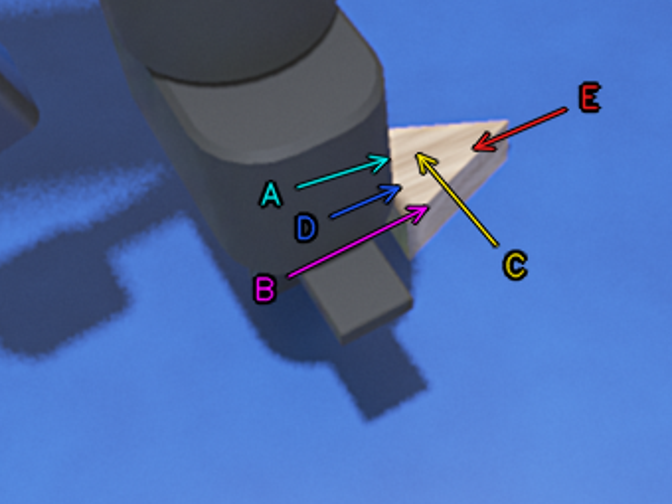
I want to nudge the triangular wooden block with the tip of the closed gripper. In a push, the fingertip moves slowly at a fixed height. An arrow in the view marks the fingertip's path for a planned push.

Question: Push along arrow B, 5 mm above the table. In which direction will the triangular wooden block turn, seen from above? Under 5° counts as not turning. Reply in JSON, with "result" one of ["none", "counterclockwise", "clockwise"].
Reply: {"result": "counterclockwise"}
